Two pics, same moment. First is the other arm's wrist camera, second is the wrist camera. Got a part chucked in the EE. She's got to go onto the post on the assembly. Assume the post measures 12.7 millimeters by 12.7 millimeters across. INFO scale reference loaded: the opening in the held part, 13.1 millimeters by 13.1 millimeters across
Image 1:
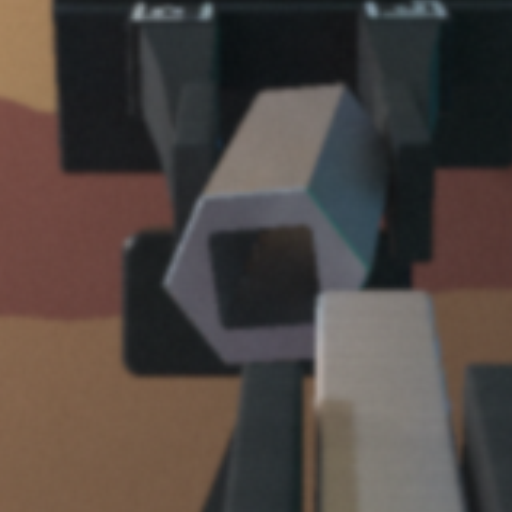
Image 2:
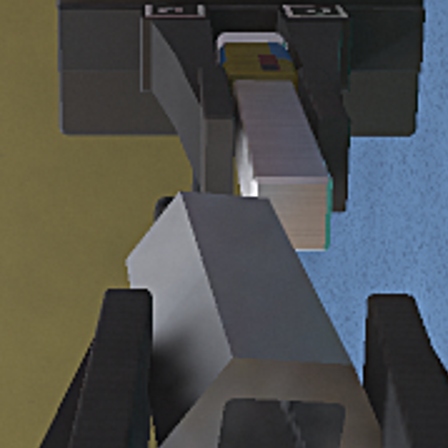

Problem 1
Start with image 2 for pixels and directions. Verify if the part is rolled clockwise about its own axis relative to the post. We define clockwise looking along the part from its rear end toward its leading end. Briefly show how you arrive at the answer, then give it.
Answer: Across its leading end, its midline runs from (131, 259) to (294, 270)
Matched to the post, that would run from (130, 268) to (295, 261)
So it's rolled about 7° clockwise
Answer: yes
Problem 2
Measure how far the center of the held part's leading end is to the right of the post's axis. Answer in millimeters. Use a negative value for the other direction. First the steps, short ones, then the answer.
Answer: Leading end at (213, 265), post at (291, 216)
Gap along the axis ≈ 14.9 mm
Pushed straight on, it lands at (210, 227)
Its miss has a component of 82.1 px left
Scale that way ≈ 6.35 px/mm
Offset = 82.1 / 6.35 = 12.9 mm
Answer: -12.9
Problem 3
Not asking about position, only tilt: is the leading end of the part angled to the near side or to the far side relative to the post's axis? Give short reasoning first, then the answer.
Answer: If it were straight, the part would be seen about 23° from end-on
It's seen about 25° from end-on
Its rear end leans 25 - 23 = 2° to the far side, so its leading end points to the near side
Answer: near side
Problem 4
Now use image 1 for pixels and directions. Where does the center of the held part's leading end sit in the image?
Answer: (265, 278)
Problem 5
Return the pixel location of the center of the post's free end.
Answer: (373, 341)
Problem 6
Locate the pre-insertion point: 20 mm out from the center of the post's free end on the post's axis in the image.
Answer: (369, 277)
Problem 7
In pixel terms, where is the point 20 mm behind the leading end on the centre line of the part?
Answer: (286, 223)
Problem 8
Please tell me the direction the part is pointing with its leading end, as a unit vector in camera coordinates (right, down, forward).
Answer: [-0.10, 0.30, -0.95]
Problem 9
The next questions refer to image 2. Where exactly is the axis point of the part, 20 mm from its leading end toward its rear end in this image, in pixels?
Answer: (234, 328)
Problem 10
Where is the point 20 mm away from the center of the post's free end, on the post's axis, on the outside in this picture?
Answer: (305, 267)
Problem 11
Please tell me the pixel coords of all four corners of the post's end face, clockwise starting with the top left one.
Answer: (258, 184), (327, 184), (324, 248), (256, 248)
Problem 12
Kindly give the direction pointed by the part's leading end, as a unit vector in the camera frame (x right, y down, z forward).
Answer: [-0.12, -0.27, 0.95]
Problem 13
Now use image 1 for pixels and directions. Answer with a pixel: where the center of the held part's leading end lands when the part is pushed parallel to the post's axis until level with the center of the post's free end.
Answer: (260, 325)
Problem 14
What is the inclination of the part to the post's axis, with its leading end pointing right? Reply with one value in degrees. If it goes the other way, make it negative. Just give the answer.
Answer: -6
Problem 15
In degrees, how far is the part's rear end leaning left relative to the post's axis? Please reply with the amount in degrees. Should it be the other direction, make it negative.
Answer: -6
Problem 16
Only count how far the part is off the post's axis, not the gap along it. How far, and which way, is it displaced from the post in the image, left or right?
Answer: 12.8 mm left
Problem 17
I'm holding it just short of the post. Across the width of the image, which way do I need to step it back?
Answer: To the right.
